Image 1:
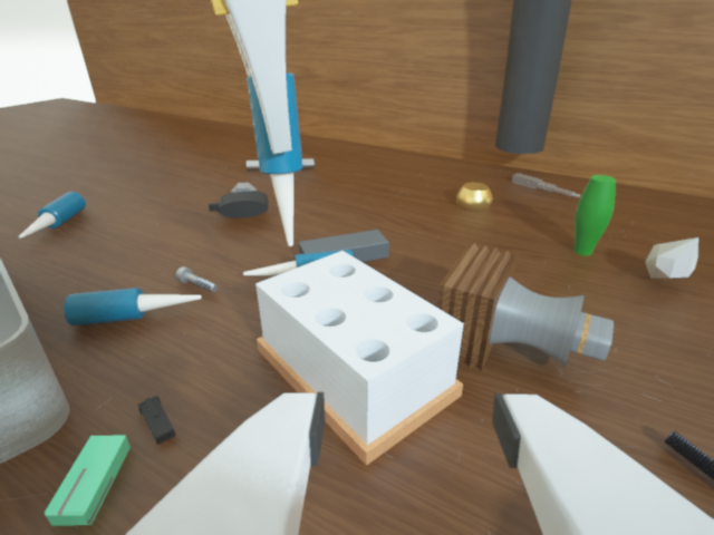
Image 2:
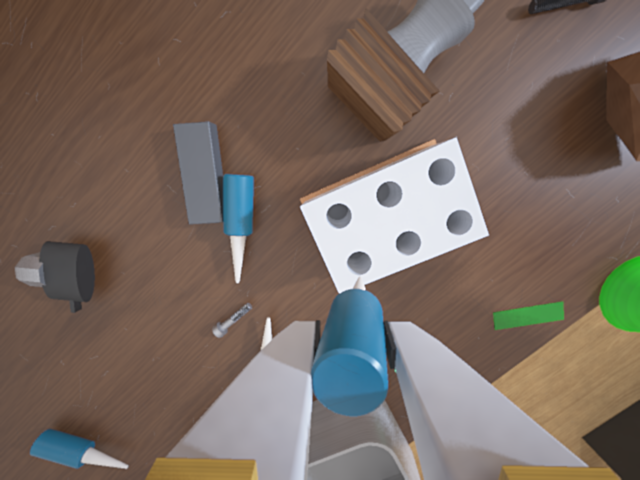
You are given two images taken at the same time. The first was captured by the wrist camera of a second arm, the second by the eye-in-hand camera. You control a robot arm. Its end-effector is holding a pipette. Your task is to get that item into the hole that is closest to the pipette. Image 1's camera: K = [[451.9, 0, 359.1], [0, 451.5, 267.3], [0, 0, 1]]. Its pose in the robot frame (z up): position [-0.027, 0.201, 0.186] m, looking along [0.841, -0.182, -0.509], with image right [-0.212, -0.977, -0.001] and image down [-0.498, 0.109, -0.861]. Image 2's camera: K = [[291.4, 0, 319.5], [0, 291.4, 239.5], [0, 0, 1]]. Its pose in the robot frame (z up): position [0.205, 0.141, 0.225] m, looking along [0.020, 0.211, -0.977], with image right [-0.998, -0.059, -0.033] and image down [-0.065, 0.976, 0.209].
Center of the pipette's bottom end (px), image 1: (290, 244)
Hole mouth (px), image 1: (295, 289)
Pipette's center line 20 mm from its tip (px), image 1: (286, 207)
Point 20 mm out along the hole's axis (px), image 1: (293, 258)
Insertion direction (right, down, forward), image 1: [0.00, 0.86, 0.51]
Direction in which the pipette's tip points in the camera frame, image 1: [0.05, 0.92, 0.39]
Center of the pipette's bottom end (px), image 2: (359, 278)
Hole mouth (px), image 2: (359, 263)
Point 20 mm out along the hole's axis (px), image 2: (362, 273)
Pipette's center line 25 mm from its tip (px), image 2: (357, 297)
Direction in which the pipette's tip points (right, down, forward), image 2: [0.17, -0.22, 0.96]
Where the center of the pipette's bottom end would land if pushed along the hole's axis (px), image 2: (355, 264)
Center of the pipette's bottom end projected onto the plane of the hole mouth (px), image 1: (294, 287)

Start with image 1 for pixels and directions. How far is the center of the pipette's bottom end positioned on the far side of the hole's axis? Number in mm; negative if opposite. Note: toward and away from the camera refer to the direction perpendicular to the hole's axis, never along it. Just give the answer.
2

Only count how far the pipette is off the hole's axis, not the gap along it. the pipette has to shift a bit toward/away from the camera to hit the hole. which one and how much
toward, 2 mm

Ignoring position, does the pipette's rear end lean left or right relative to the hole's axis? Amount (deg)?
2° left

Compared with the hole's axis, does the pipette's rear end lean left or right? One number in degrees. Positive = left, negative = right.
2

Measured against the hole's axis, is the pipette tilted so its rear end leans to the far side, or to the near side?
Far side

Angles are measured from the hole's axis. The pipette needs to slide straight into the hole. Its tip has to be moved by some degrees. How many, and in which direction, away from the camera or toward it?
8 degrees, away from the camera.

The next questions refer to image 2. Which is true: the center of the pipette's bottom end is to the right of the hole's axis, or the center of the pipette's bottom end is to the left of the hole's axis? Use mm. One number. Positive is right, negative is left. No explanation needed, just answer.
-2
